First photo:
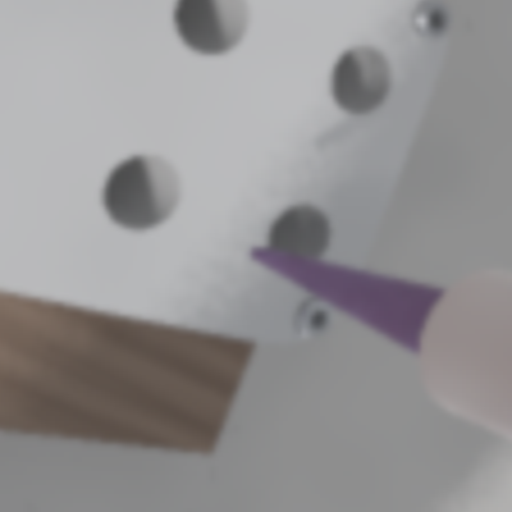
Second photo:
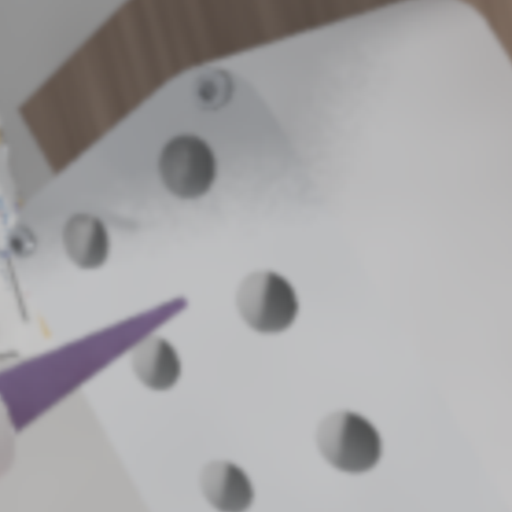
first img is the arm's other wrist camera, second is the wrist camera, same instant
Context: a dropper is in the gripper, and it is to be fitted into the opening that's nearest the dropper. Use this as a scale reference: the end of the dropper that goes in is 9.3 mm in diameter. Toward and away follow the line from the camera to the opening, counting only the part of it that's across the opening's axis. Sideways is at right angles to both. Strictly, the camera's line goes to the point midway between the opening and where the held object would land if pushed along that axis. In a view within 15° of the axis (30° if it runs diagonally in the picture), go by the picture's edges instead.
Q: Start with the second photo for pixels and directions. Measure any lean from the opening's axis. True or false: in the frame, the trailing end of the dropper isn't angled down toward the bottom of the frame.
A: False
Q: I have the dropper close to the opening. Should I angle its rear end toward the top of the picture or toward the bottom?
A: Top
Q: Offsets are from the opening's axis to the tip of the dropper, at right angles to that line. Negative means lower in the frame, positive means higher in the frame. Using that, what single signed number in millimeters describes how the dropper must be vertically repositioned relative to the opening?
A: -5.4 mm
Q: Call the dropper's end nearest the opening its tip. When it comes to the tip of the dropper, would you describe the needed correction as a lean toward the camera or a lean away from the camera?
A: Away
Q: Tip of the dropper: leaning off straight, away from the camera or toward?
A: Toward
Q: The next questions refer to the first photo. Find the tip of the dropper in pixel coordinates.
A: (256, 253)
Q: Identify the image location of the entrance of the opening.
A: (142, 192)
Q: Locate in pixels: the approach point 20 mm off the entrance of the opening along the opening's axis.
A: (233, 236)
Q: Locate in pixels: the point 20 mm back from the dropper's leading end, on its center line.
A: (352, 291)
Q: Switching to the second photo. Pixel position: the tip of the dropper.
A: (182, 302)
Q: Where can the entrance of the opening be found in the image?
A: (266, 302)
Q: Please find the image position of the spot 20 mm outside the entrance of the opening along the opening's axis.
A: (184, 343)
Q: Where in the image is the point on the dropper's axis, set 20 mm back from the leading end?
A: (89, 355)
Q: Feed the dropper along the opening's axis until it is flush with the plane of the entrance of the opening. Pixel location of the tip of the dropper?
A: (255, 267)
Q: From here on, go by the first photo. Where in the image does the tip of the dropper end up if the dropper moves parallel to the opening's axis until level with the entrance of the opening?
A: (176, 213)
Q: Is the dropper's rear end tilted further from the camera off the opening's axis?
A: No
